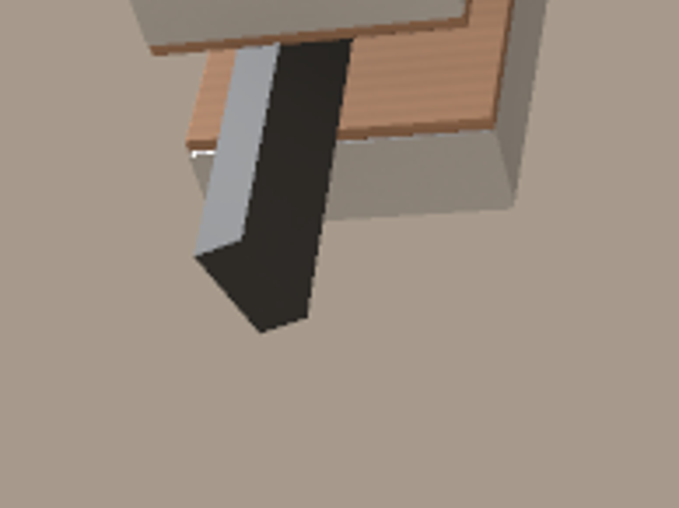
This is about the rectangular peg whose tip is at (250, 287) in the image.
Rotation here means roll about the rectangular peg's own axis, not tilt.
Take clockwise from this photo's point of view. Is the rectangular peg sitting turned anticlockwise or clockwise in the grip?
anticlockwise
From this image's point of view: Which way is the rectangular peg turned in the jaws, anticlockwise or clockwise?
anticlockwise
